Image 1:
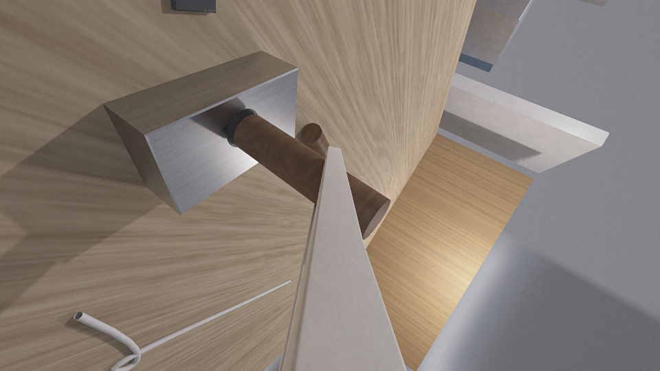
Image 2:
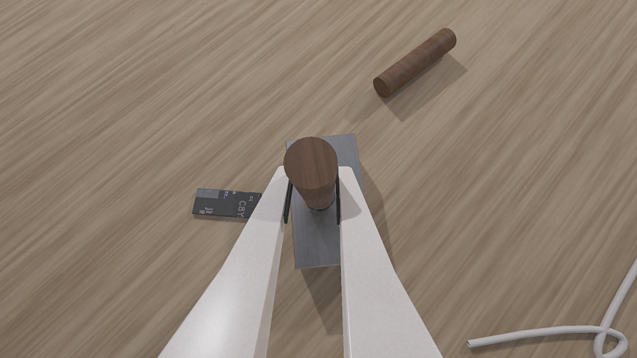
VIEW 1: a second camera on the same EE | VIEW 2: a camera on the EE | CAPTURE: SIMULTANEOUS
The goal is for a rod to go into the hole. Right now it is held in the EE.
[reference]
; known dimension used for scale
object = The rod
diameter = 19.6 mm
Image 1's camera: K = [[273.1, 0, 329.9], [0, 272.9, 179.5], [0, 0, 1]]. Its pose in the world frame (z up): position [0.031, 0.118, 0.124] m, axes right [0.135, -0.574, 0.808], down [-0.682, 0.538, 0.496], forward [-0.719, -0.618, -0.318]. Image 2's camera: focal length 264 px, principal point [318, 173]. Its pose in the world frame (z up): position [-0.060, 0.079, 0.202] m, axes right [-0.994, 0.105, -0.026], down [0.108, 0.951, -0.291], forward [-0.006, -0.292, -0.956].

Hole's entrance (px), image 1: [243, 128]
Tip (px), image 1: [249, 132]
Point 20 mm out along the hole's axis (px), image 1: [271, 146]
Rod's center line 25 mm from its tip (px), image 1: [284, 155]
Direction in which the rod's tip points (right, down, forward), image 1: [-0.77, -0.52, 0.37]
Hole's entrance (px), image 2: [318, 196]
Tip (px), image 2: [318, 194]
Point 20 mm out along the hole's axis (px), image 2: [318, 188]
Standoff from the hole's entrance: 4.6 mm
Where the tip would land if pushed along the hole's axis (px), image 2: [318, 195]
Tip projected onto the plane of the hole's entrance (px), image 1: [243, 128]
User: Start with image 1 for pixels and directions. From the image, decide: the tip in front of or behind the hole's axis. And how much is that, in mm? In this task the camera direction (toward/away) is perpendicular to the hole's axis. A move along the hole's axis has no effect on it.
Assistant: 0.0 mm
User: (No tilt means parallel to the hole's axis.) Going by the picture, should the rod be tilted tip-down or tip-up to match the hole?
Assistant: tip-down
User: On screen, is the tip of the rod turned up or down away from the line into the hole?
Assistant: up
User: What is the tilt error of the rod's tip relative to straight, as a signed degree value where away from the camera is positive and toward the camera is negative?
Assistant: +3°
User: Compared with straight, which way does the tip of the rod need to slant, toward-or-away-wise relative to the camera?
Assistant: Toward the camera
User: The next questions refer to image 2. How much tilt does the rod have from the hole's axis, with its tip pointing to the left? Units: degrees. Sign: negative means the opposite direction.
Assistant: -1
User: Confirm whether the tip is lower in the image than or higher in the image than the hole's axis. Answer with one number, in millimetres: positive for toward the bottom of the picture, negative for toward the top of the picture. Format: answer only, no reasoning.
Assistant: 0.0
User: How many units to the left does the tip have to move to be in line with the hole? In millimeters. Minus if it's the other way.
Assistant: 0.0
